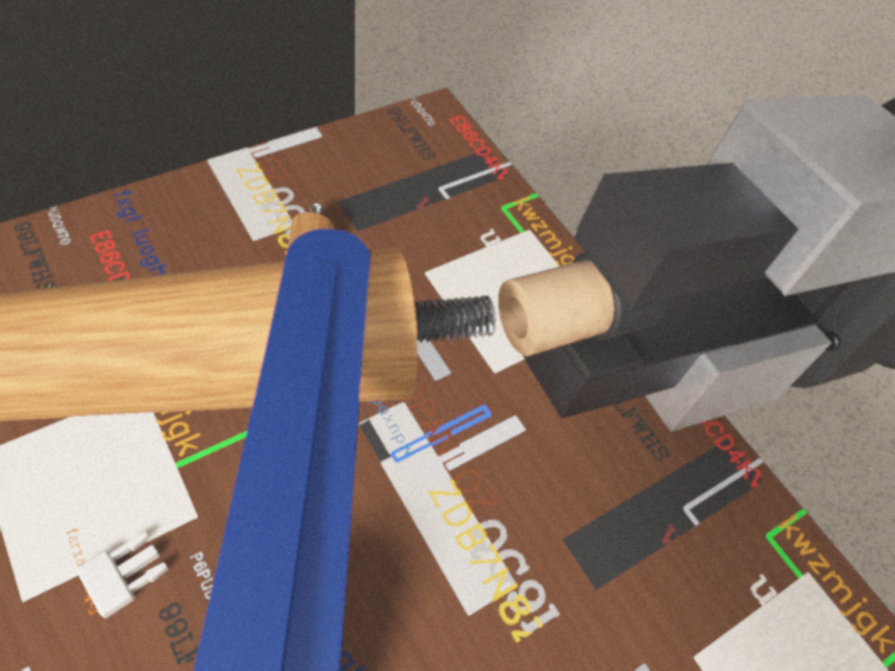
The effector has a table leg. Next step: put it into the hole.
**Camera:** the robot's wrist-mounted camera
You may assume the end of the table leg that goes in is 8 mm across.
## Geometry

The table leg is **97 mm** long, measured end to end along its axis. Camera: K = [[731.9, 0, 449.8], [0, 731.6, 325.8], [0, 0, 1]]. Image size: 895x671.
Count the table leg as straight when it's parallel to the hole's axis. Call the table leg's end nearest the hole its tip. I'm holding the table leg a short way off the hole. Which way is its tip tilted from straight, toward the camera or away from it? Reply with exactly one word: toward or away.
toward
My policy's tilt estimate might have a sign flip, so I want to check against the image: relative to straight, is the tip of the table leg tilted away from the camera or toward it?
The tip is tilted toward the camera.
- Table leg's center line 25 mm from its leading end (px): [354, 327]
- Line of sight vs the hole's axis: 64°
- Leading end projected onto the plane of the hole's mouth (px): [532, 303]
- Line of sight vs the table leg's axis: 73°
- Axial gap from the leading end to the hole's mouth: 9.2 mm
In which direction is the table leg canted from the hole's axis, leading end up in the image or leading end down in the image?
Down
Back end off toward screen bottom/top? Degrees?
Toward screen top, 10°
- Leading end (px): [489, 315]
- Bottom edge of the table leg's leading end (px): [492, 336]
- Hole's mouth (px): [516, 317]
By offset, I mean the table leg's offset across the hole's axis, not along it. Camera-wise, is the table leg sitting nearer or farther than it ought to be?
nearer
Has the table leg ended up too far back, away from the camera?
No
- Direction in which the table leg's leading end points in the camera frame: [0.97, -0.08, 0.24]
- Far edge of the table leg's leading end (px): [484, 317]
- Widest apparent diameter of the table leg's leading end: 42 px
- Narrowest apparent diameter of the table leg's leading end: 12 px
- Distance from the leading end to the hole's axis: 8.4 mm
